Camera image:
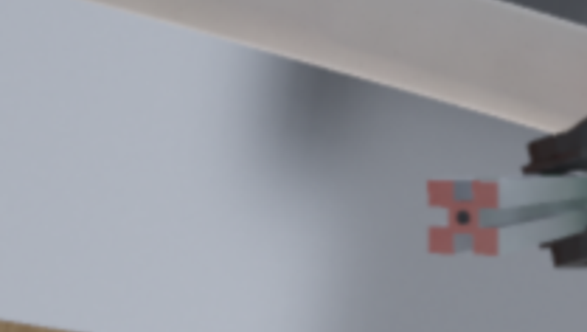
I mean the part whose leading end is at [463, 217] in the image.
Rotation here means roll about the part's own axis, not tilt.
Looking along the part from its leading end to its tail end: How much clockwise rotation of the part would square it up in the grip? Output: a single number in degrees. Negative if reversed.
-15.0
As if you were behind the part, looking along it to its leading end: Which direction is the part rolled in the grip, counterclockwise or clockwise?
Counterclockwise
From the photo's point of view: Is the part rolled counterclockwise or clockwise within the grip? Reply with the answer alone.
Clockwise
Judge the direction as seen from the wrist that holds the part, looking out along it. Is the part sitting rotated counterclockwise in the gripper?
Yes
